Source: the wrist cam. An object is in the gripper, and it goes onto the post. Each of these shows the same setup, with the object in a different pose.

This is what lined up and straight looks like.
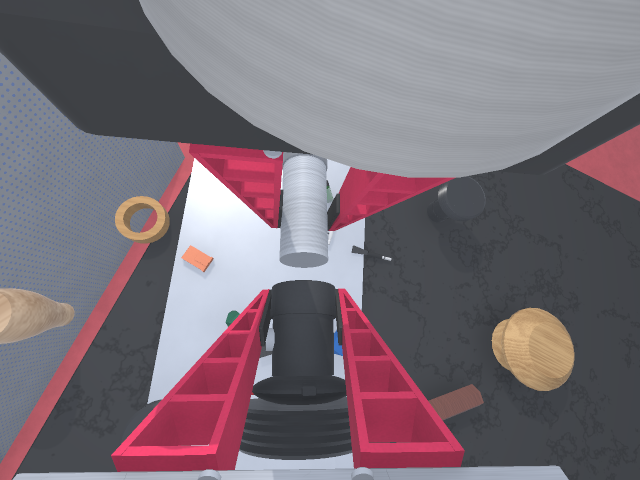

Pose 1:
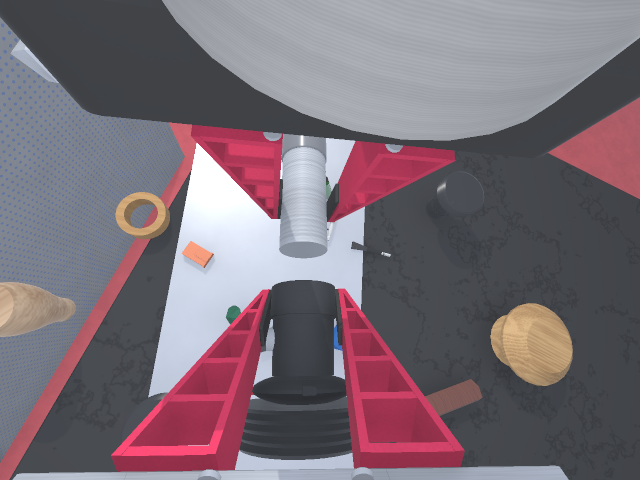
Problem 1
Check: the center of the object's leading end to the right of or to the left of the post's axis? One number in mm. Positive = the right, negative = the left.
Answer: 0

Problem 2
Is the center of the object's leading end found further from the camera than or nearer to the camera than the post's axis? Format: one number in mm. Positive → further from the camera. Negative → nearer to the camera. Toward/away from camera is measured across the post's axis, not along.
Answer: 0

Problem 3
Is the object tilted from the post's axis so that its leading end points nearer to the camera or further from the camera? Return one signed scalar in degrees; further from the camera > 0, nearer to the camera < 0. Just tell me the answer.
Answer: 0

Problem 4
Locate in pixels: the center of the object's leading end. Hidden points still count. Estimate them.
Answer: (303, 288)

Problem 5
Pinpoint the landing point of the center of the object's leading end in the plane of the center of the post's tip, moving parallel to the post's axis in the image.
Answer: (303, 250)

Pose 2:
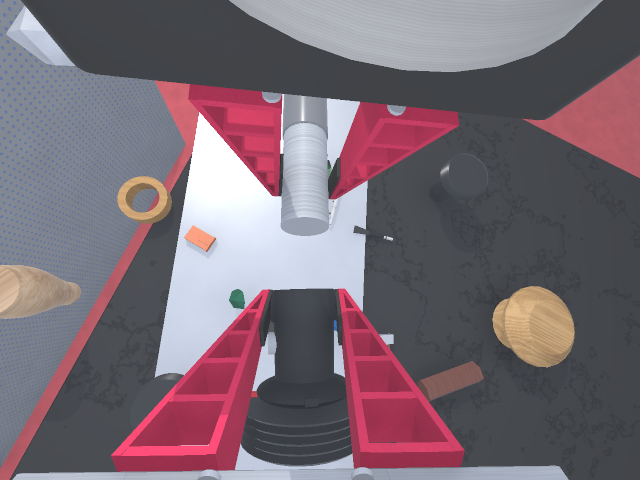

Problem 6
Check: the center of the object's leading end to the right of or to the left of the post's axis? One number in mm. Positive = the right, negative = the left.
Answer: -1

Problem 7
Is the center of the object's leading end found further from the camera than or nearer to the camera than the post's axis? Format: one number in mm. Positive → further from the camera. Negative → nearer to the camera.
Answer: +4

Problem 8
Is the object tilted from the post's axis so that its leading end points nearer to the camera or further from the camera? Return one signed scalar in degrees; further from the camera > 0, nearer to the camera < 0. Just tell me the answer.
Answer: -9

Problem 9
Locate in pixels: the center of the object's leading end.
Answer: (303, 289)

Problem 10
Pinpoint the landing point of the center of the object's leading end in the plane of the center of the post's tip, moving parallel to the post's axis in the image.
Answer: (303, 229)

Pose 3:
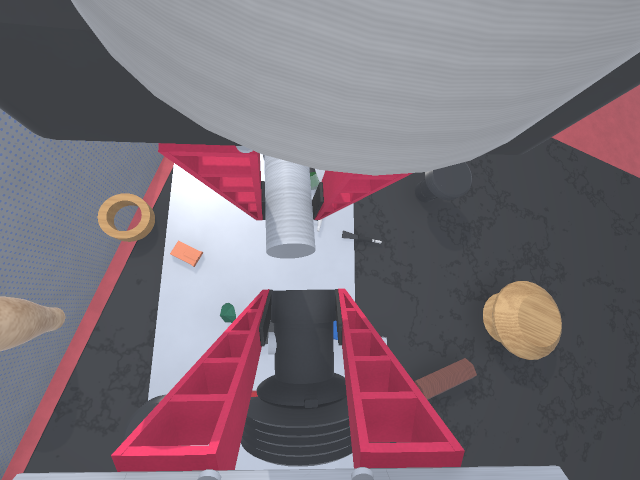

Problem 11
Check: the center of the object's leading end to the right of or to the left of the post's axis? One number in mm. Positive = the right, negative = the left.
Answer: +5

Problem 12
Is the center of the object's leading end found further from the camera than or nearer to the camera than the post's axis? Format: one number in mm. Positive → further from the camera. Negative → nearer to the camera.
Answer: +1

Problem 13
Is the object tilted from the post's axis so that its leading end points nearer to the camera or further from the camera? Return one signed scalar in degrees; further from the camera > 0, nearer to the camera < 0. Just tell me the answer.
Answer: -10

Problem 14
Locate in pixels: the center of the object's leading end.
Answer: (303, 290)

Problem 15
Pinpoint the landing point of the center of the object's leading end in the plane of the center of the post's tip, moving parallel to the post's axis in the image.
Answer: (301, 251)

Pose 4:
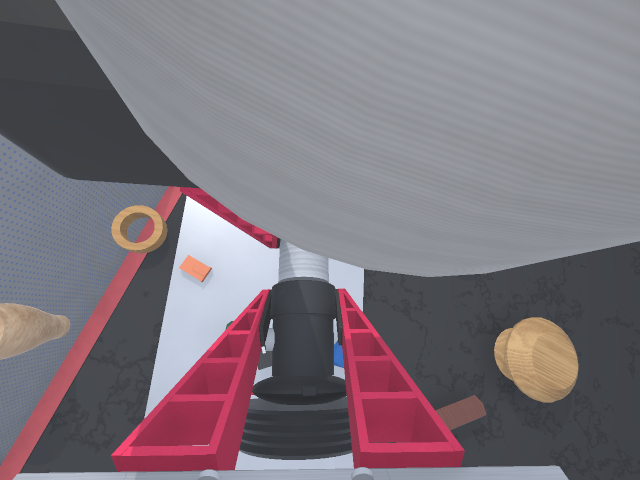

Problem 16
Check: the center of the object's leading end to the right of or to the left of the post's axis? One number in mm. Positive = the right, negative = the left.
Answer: 0

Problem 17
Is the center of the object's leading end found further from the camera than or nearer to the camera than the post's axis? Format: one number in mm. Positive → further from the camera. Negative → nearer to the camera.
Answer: +1

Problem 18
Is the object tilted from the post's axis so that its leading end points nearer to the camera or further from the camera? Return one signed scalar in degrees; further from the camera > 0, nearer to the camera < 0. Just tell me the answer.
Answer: 0

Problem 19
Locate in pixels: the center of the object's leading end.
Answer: (303, 288)

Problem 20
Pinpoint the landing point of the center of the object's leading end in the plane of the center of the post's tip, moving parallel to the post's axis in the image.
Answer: (303, 284)

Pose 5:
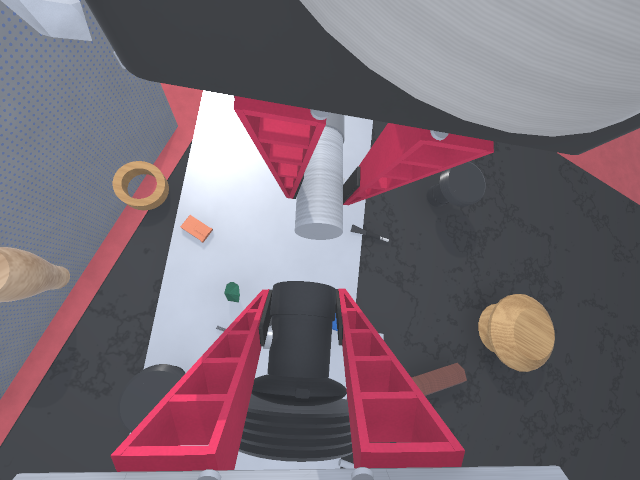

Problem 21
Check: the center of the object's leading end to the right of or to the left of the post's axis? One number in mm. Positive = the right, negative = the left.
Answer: -6

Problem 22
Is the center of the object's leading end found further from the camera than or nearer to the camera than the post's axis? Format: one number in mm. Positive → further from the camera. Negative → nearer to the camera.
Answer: +2

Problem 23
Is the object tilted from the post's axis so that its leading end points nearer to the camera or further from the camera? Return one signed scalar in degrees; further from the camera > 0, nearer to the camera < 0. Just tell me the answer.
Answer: +2

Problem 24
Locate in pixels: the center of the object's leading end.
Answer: (304, 288)

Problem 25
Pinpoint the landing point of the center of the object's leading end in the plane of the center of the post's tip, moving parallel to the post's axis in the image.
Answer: (307, 233)
